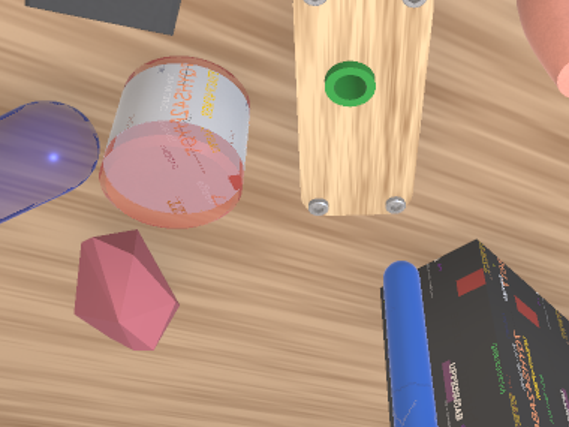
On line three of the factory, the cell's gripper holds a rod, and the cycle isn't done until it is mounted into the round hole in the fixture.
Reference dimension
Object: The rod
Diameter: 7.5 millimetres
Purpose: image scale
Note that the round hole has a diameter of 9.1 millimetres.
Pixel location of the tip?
[399, 264]
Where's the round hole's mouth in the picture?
[350, 87]
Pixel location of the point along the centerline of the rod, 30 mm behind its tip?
[413, 402]
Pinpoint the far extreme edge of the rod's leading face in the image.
[400, 269]
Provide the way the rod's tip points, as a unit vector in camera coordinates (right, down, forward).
[-0.12, -0.69, 0.72]
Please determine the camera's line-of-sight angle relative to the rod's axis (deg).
54°
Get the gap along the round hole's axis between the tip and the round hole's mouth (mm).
66.3 mm
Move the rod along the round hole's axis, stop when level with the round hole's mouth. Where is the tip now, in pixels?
[380, 65]
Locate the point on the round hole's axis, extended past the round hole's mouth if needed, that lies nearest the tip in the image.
[360, 287]
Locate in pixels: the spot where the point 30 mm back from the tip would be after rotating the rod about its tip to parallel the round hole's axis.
[413, 402]
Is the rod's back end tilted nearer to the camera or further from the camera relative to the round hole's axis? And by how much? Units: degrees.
0°
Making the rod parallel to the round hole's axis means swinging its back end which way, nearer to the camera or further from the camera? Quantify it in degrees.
0°
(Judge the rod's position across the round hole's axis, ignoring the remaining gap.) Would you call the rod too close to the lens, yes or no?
Yes
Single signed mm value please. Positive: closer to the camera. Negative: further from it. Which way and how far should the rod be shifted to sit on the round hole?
-7.0
